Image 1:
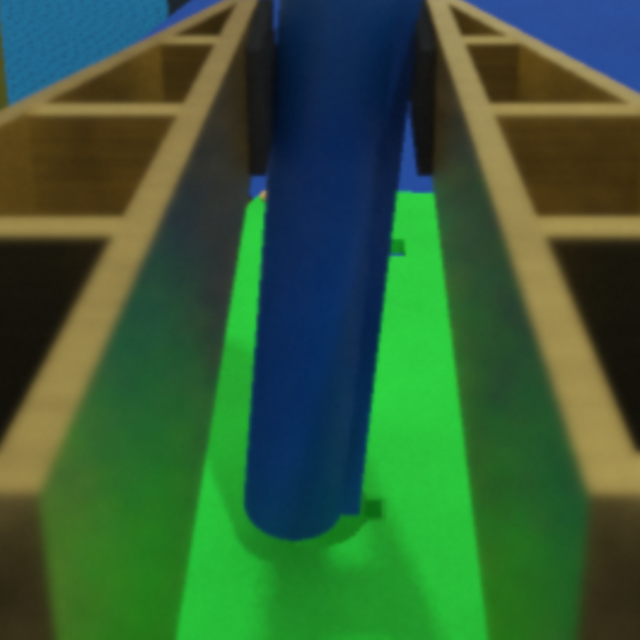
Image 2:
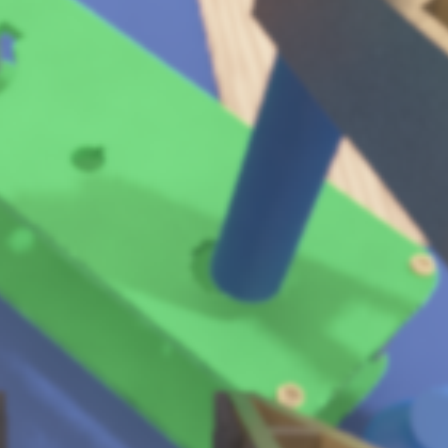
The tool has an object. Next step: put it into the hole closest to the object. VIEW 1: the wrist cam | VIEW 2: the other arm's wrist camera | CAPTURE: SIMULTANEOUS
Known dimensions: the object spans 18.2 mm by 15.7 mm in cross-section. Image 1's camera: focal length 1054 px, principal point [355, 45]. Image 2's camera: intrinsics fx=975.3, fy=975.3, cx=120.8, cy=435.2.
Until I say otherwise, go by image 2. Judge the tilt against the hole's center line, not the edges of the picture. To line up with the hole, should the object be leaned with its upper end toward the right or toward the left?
Its upper end should be leaned toward the left.
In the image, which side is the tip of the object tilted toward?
Left
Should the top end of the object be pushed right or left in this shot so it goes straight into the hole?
Left.
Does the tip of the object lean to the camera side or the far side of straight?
It leans to the camera side, by 4°.
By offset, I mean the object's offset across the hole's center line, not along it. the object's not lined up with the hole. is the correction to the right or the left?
to the left
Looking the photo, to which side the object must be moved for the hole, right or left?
Left
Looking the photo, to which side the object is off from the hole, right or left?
Right
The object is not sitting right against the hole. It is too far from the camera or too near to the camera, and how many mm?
Too near to the camera, by 6.6 mm.
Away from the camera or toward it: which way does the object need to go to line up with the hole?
away
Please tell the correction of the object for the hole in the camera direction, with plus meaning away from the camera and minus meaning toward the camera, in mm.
+6.6 mm
